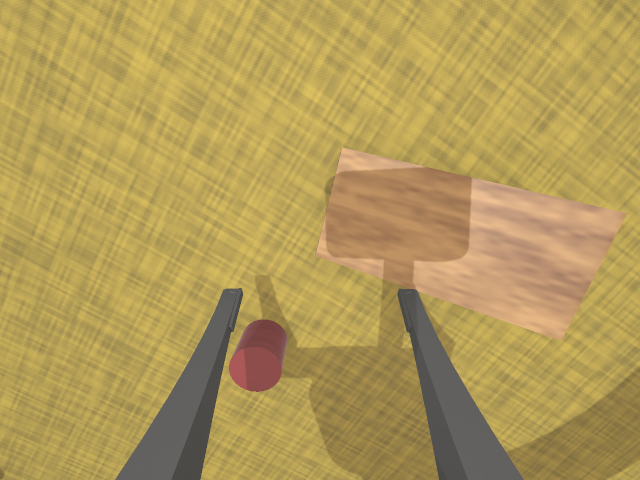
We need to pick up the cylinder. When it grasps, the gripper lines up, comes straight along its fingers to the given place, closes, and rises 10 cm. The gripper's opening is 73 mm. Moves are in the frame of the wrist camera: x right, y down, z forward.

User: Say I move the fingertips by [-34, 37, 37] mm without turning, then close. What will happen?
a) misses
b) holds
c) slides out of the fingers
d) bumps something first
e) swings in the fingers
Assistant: b
